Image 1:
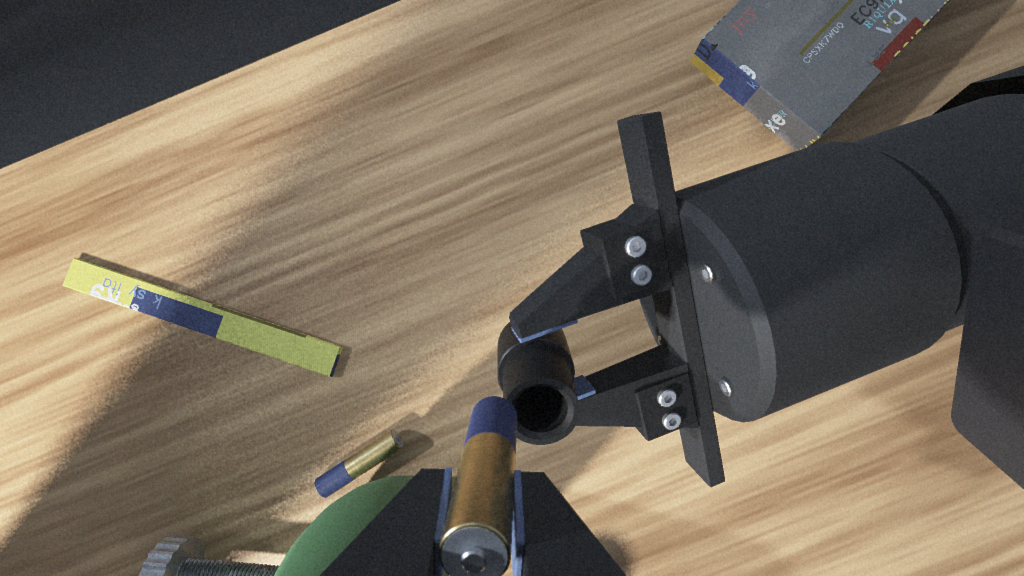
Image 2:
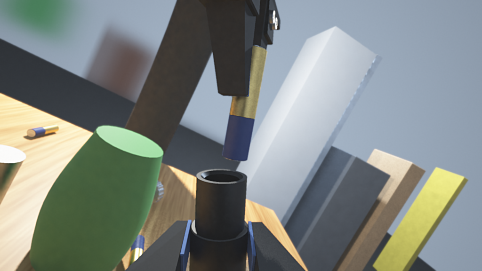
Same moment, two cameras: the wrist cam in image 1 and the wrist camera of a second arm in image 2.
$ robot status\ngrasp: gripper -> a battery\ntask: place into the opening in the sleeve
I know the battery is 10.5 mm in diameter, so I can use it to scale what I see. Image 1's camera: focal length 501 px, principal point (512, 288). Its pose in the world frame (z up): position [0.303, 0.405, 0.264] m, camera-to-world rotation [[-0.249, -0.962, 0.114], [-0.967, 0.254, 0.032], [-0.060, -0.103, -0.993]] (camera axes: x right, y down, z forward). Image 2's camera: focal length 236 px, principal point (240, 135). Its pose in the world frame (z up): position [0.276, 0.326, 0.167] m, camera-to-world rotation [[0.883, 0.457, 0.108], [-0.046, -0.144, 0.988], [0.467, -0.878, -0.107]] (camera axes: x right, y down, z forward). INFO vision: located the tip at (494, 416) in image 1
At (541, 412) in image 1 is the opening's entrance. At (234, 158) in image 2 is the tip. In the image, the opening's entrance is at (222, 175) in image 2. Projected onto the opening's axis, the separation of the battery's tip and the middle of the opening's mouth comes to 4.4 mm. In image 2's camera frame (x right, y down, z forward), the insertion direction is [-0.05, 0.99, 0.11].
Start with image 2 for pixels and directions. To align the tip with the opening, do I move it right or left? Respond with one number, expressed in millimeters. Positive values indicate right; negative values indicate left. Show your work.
Tip at (234, 158), opening at (222, 175)
Gap along the axis ≈ 4.4 mm
Pushed straight in, it lands at (234, 168)
Its miss has a component of 11.6 px right
Scale that way ≈ 2.59 px/mm
Offset = 11.6 / 2.59 = 4.5 mm
Answer: -4.5
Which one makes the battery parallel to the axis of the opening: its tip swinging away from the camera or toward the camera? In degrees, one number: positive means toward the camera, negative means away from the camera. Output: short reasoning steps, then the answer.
If it were straight, the battery would be seen about 78° from end-on
It's seen about 79° from end-on
Its tail end leans 79 - 78 = 1° away from the camera, so its tip points toward the camera
Answer: -1
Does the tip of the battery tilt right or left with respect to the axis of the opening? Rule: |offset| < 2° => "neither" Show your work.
Tip at (234, 158)
30 mm back along its center line: (247, 84)
If it were straight, that would be at (238, 83)
The difference has a component of 9.5 px right
At about 2.53 px/mm, that's 9.5 / 2.53 = 3.8 mm
Its tail end leans asin(3.8 / 30) = 7° that way, so its tip points left
Answer: left
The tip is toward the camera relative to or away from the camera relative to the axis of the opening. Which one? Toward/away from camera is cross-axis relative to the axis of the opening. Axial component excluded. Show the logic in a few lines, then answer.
Image 2: tip at (234, 158), opening at (222, 175)
Image 1: tip at (494, 416), opening at (541, 412)
Let g be the gap along the axis, d the offset away from image 2's camera, and s the offset to the right in image 2
s ≈ 4.5 mm
In image 2 it looks 7.1 mm out along the axis: 0.96 g + 0.28 d - 0.01 s = 7.1
In image 1 it looks -10.8 mm across the axis (right is positive): -0.99 d - 0.1 s = -10.8
Solving: g = 4.4 mm, d = 10.5 mm
Answer: away
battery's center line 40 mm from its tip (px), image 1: (477, 537)
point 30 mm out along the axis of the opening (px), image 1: (554, 503)
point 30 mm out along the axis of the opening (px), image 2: (225, 92)
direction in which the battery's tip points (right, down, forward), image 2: [-0.18, 0.98, 0.08]
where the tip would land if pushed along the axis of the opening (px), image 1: (494, 406)
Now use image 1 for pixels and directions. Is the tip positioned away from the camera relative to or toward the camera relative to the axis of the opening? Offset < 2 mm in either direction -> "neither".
toward
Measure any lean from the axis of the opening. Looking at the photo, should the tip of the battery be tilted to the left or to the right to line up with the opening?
To the left.
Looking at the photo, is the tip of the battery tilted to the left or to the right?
To the right.
